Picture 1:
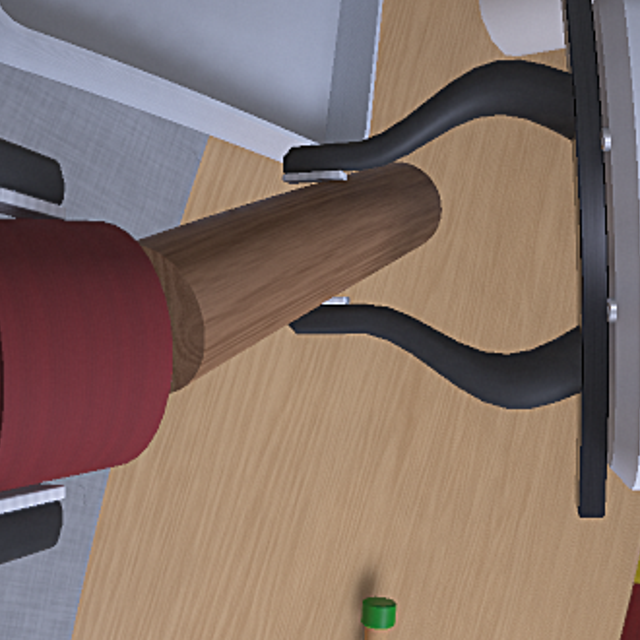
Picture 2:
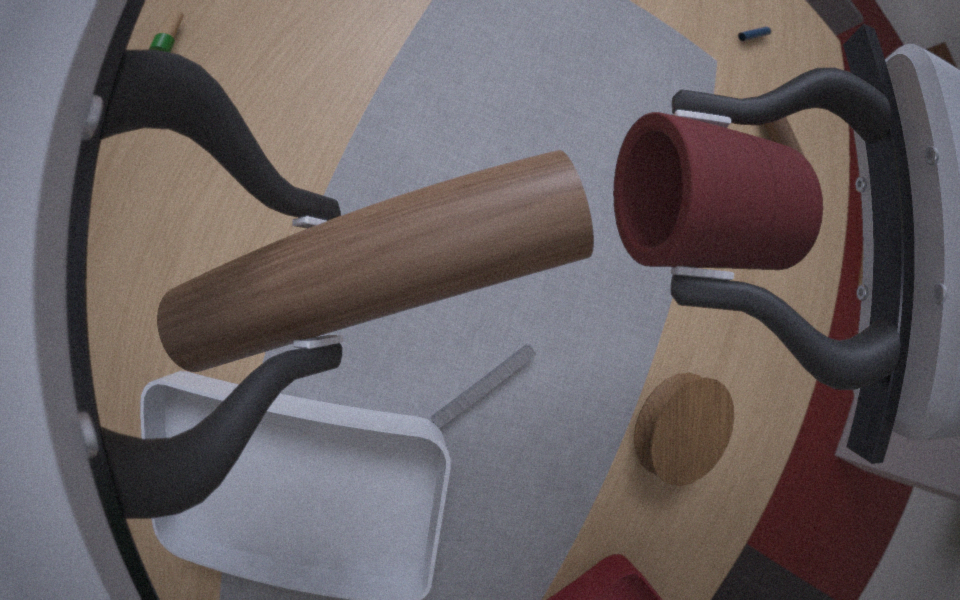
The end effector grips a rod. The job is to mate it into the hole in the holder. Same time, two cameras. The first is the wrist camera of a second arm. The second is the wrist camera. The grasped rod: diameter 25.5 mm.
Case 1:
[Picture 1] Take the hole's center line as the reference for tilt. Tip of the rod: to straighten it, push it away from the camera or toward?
Away

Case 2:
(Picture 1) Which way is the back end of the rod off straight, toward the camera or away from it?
Away from the camera, by 9.0°.

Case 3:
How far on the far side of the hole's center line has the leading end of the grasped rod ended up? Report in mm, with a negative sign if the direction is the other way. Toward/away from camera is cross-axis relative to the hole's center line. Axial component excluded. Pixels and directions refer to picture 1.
8

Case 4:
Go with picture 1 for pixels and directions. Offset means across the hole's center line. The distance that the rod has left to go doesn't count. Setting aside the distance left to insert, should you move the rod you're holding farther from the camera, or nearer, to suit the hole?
Nearer

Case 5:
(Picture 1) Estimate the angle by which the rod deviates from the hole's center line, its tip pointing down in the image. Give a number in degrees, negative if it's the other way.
15.4

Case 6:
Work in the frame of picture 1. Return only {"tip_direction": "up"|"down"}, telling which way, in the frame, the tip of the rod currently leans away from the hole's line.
{"tip_direction": "down"}
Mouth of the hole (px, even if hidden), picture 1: [96, 344]
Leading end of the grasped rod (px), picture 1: [141, 321]
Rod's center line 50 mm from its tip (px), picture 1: [294, 251]
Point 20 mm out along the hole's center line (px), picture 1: [200, 336]
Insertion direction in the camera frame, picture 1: [-0.60, 0.11, -0.79]
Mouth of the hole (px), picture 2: [645, 188]
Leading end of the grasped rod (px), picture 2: [572, 204]
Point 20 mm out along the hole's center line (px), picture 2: [561, 181]
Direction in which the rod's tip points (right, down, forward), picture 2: [0.96, -0.27, -0.05]
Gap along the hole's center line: 15 mm
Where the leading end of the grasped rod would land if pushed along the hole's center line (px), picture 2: [629, 207]
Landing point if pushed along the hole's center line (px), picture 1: [65, 326]
